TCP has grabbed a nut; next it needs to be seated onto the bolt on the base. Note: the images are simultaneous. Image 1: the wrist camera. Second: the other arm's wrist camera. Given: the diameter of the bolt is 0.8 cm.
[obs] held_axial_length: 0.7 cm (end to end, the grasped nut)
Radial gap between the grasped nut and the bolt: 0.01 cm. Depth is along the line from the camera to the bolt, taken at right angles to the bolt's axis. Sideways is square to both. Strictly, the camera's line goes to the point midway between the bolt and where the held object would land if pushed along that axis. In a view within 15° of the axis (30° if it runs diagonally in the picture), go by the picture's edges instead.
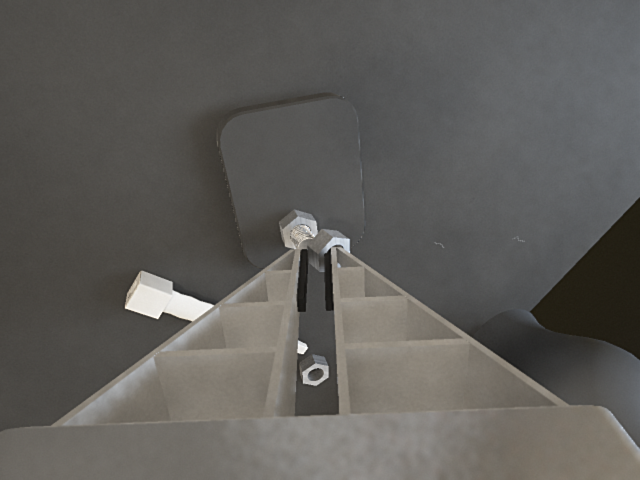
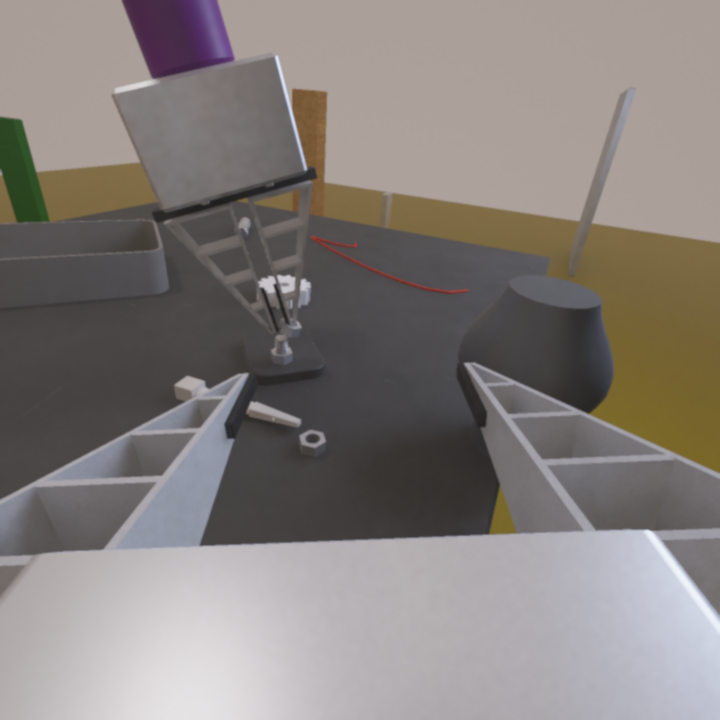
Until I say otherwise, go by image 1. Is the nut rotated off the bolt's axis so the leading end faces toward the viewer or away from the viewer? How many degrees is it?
Toward, 12 deg
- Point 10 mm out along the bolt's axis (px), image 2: [281, 323]
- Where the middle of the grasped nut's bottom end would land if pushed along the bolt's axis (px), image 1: [320, 242]
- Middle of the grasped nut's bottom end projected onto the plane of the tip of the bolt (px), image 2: [287, 335]
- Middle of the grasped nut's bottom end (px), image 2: [287, 331]
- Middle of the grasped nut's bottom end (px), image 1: [322, 246]
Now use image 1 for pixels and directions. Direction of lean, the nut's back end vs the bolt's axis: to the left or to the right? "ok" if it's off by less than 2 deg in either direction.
Right
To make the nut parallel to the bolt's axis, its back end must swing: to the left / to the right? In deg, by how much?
Left, 16 deg
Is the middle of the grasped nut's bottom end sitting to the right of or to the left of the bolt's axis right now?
Right
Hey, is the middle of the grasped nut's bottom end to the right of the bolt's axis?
Yes
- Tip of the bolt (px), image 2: [281, 337]
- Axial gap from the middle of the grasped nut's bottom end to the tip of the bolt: 3 mm
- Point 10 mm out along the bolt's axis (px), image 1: [315, 262]
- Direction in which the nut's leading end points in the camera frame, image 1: [-0.58, -0.44, 0.69]
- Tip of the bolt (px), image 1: [308, 247]
